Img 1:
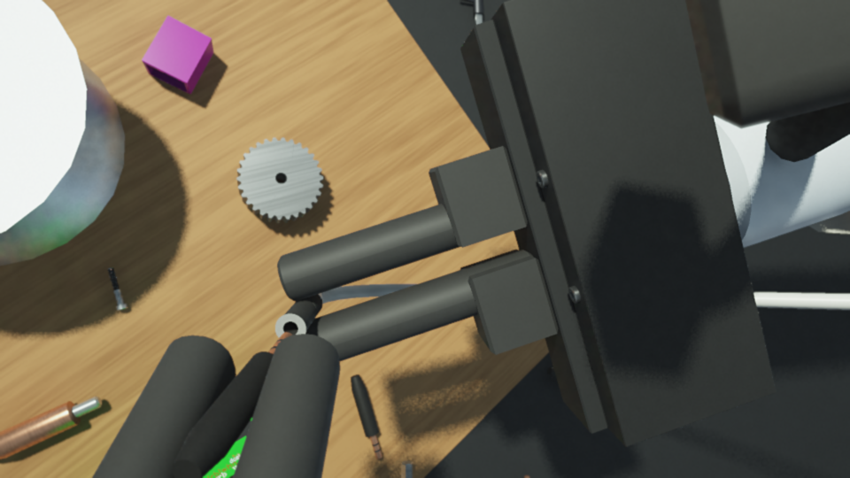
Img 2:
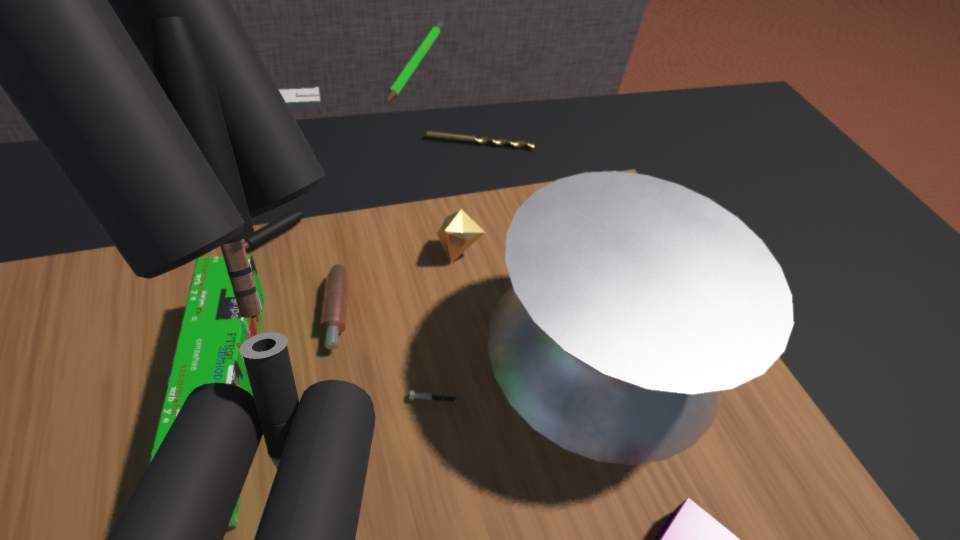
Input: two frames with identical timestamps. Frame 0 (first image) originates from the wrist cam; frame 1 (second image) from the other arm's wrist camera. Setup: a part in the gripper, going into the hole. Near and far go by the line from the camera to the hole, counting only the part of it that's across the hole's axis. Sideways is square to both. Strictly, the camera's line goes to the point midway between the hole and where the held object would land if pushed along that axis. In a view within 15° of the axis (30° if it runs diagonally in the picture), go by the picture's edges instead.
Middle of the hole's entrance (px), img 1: (290, 328)
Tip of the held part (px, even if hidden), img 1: (288, 337)
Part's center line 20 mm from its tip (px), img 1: (255, 381)
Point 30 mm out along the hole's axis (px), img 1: (253, 376)
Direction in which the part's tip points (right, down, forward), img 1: [0.09, -0.28, 0.95]
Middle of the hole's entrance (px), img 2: (263, 345)
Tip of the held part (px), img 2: (252, 315)
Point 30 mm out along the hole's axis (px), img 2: (225, 184)
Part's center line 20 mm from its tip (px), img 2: (219, 201)
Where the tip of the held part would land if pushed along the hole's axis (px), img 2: (260, 349)
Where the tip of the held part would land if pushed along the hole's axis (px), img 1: (295, 328)
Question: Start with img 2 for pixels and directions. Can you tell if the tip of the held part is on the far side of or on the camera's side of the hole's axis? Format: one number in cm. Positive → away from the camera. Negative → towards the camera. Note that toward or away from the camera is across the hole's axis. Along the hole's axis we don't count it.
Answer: -0.1
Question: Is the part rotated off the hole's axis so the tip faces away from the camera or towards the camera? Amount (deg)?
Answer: 9° towards
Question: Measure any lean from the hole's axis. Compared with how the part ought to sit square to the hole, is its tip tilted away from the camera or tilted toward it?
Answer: Toward it
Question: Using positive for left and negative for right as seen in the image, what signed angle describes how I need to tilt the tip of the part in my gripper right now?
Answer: 2°
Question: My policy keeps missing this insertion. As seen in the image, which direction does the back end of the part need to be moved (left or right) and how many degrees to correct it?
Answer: Right, 2 degrees
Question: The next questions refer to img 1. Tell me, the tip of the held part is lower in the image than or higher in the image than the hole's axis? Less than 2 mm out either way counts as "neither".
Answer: neither
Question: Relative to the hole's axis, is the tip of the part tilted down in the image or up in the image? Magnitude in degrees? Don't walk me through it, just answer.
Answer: 8° up
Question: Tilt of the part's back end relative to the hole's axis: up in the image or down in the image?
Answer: Down
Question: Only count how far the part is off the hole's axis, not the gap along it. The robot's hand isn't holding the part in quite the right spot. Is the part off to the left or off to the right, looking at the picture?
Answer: It's off to the right.
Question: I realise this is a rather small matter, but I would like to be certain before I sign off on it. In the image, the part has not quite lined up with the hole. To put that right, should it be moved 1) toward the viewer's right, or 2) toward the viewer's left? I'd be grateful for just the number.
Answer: 2
